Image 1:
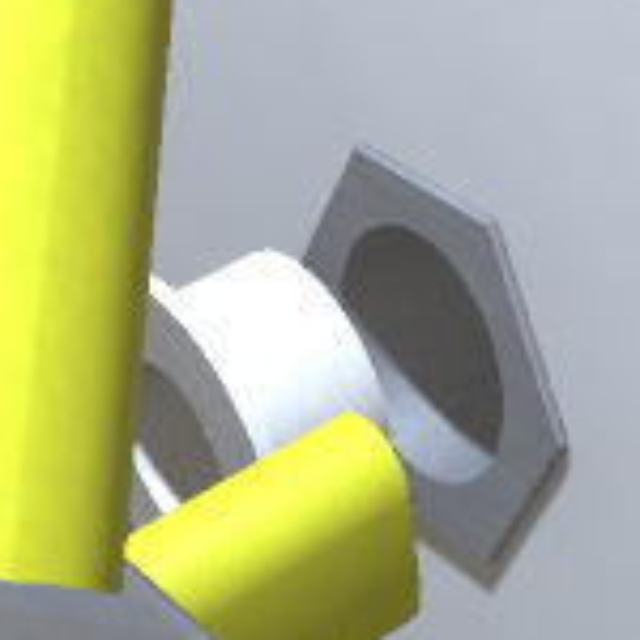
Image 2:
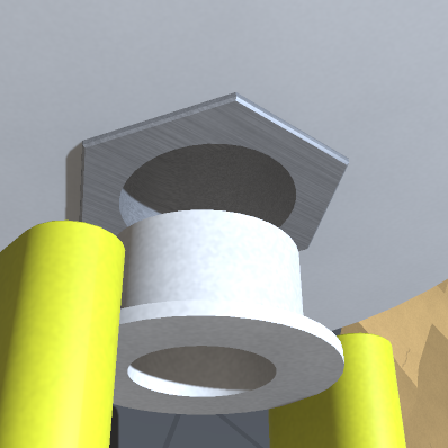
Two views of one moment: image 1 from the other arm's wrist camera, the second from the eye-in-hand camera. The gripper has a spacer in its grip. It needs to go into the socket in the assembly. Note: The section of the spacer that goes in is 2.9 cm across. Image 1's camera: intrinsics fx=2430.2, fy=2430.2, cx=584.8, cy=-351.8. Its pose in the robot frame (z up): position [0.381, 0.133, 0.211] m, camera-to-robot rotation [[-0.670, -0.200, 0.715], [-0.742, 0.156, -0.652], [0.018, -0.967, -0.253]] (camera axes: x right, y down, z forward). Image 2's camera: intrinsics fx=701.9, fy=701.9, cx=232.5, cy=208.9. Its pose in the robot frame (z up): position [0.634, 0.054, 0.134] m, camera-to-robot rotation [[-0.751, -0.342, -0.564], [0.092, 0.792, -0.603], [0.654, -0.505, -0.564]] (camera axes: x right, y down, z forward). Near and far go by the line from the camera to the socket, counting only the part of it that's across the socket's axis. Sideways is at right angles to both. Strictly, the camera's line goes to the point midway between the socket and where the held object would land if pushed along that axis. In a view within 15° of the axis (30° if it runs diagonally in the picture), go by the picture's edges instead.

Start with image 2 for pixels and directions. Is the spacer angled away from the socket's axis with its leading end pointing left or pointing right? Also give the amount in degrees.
right, 4.4 degrees
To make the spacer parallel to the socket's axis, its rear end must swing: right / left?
right
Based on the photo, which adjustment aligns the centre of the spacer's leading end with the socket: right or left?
right
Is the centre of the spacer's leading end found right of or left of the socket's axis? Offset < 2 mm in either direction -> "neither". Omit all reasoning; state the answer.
neither
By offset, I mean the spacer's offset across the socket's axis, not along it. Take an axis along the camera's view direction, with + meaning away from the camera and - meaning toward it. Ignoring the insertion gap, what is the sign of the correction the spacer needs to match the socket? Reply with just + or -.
+
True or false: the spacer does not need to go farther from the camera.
False
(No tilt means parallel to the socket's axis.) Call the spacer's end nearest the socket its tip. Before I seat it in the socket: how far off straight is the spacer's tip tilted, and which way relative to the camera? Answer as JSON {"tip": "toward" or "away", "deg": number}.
{"tip": "toward", "deg": 4.9}
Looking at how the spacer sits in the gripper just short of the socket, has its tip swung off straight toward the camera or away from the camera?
Its tip has swung 4.9° toward the camera.
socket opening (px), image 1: (418, 353)
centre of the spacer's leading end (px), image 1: (309, 375)
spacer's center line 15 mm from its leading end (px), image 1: (193, 439)
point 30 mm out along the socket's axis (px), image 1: (190, 452)
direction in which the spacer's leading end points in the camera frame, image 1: [0.74, -0.26, 0.61]
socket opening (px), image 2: (208, 204)
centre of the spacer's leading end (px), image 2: (203, 260)
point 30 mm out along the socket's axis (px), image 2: (222, 371)
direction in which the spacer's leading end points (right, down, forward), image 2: [-0.01, -0.84, 0.54]
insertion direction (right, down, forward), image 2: [-0.09, -0.79, 0.61]
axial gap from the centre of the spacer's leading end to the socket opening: 12.9 mm
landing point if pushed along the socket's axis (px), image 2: (198, 195)
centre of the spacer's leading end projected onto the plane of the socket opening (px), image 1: (403, 335)
